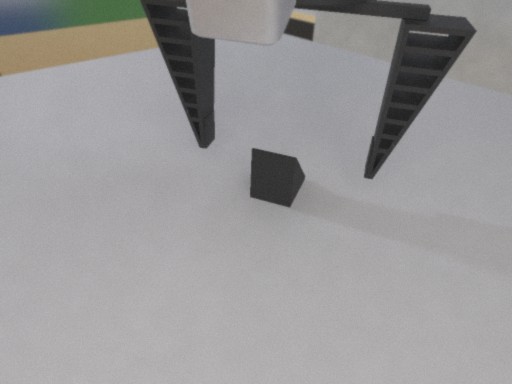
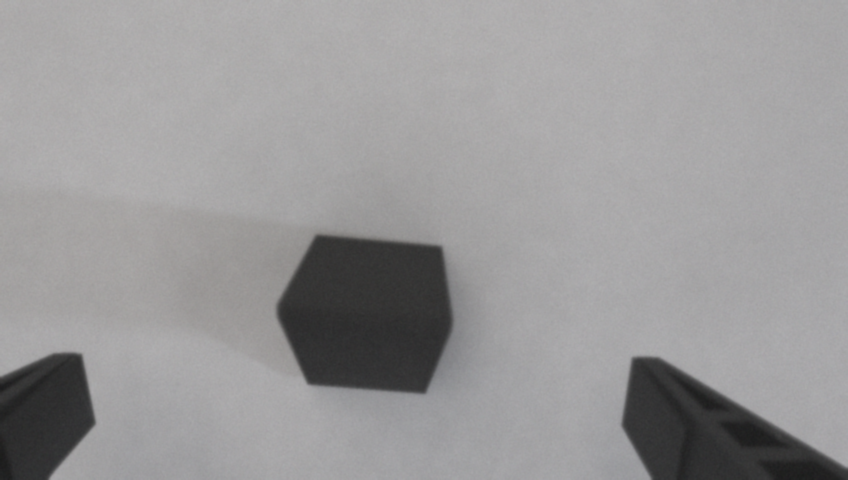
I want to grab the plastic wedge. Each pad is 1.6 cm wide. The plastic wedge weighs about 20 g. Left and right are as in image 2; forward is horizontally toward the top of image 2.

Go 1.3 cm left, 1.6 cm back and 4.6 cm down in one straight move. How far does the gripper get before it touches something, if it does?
About 2.5 cm
